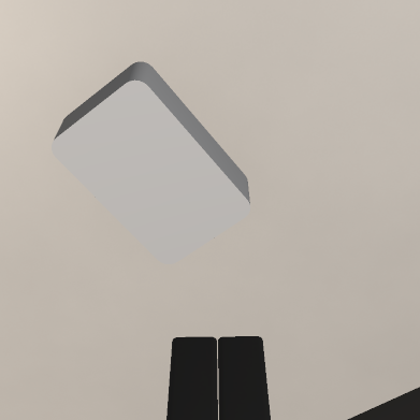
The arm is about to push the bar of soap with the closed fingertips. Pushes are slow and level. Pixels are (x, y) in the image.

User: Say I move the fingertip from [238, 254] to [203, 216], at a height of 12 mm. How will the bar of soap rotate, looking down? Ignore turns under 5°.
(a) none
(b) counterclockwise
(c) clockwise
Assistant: a
